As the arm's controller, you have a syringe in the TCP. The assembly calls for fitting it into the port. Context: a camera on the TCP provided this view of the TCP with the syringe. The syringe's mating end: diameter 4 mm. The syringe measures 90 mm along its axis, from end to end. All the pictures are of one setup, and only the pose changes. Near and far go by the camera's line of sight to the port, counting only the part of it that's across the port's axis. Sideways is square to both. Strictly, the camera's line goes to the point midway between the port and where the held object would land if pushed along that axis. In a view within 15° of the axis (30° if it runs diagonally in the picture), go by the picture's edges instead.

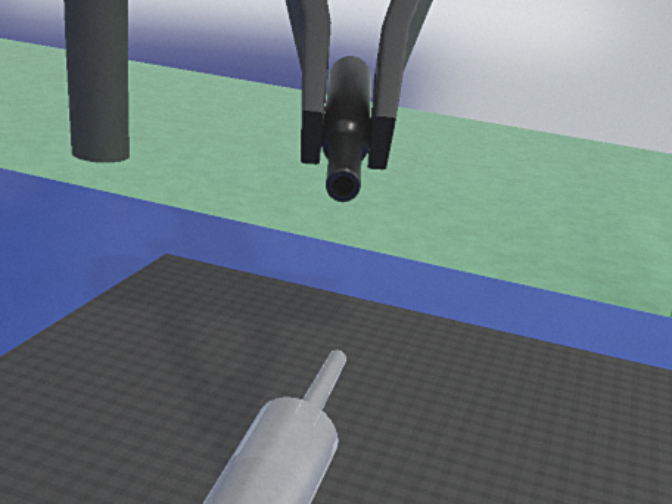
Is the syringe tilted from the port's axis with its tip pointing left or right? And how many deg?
15 deg right
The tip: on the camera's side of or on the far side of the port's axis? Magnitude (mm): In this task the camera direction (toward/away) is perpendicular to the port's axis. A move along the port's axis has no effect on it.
0.3 mm to the far side
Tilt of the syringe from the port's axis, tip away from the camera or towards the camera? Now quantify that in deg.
3 deg away
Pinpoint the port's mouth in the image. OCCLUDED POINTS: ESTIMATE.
(343, 186)
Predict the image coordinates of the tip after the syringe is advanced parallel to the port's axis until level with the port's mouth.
(347, 187)

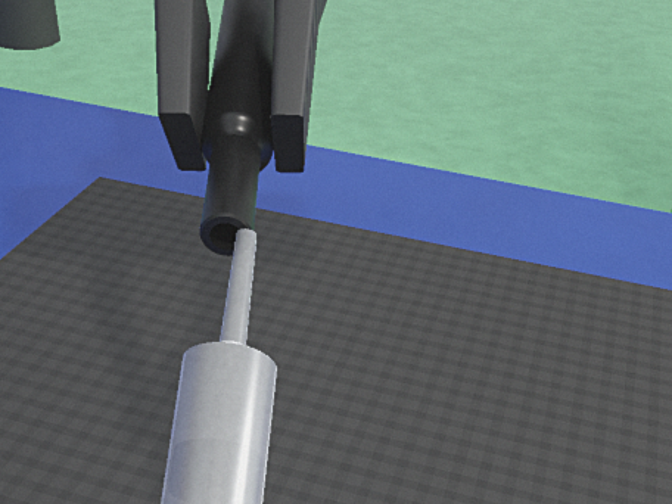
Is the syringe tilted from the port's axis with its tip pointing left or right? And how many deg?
1 deg right
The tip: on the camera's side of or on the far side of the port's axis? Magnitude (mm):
1.3 mm to the camera's side
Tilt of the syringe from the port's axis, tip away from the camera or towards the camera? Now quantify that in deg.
15 deg towards
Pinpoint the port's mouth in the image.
(226, 236)
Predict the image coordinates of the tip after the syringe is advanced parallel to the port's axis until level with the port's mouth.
(247, 232)

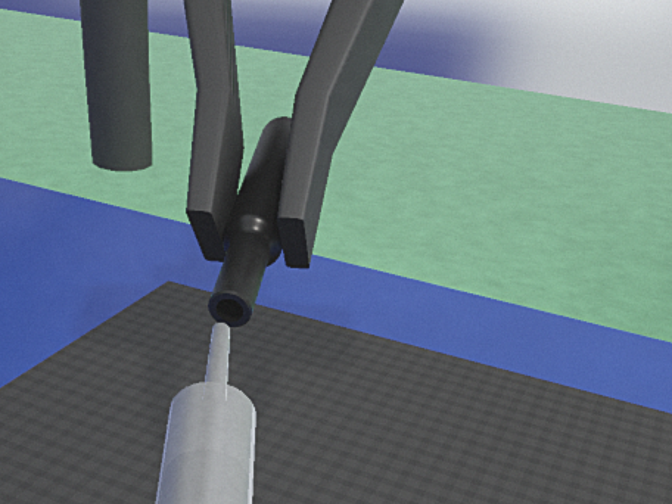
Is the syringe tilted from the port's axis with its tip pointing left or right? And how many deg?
8 deg left
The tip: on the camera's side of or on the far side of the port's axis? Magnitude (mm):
1.1 mm to the camera's side
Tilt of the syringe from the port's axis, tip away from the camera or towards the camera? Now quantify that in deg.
4 deg away
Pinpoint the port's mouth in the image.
(229, 310)
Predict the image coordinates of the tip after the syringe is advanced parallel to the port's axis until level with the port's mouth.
(229, 305)

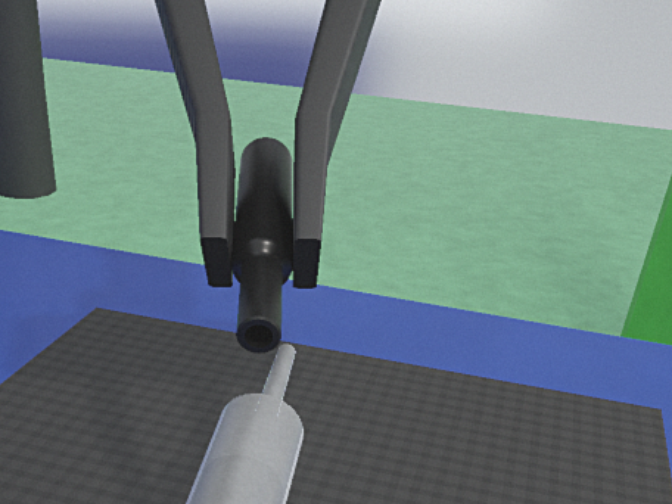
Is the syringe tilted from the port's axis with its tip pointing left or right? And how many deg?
10 deg right
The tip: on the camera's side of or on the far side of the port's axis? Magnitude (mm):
1.2 mm to the far side
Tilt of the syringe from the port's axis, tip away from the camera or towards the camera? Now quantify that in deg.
4 deg away
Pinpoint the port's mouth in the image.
(258, 336)
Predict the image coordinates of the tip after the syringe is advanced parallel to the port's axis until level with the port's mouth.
(286, 342)

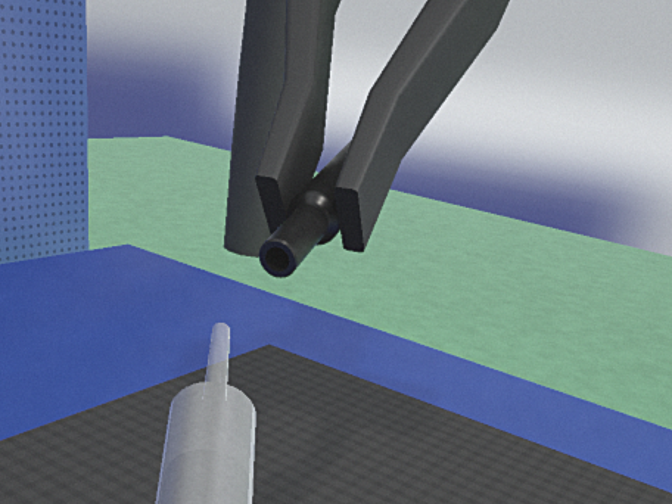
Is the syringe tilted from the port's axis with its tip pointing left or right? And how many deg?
20 deg left
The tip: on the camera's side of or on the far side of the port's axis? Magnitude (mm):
1.8 mm to the far side
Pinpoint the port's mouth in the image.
(277, 259)
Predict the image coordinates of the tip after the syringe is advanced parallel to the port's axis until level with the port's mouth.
(275, 267)
